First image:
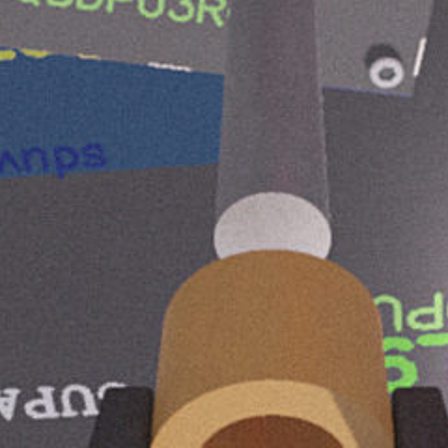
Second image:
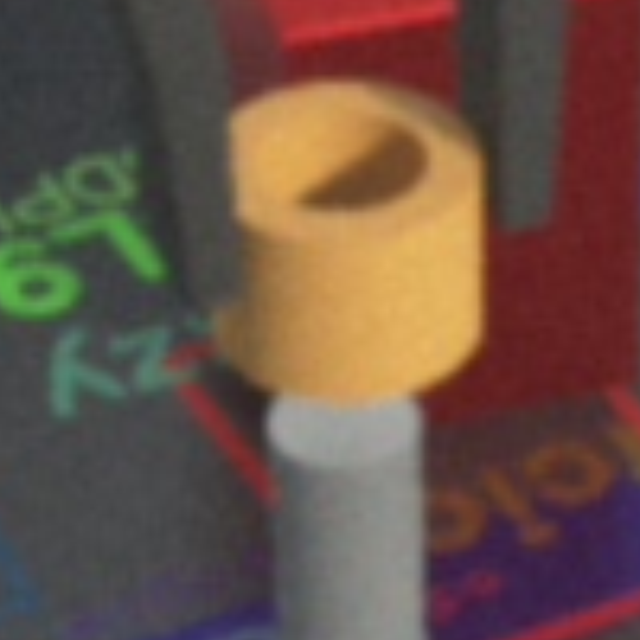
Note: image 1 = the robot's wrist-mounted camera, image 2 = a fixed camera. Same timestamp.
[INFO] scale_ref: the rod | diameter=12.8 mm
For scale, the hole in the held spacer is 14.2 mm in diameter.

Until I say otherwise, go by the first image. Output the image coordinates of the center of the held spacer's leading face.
(272, 332)
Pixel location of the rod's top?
(272, 239)
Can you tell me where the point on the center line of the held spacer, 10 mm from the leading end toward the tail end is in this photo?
(272, 411)
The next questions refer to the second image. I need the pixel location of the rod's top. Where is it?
(344, 420)
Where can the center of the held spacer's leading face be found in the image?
(348, 321)
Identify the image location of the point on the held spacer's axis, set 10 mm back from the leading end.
(344, 226)
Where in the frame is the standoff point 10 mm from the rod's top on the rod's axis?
(340, 329)
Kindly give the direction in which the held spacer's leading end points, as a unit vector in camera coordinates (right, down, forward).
[-0.08, 0.79, 0.60]
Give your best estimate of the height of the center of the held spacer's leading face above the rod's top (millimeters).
12.1
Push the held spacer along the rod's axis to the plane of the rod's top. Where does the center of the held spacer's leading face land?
(351, 431)
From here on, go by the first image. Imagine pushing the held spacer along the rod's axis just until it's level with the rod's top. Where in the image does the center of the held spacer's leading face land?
(272, 251)
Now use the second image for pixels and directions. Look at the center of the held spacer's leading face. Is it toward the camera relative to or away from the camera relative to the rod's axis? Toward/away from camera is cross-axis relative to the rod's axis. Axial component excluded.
toward
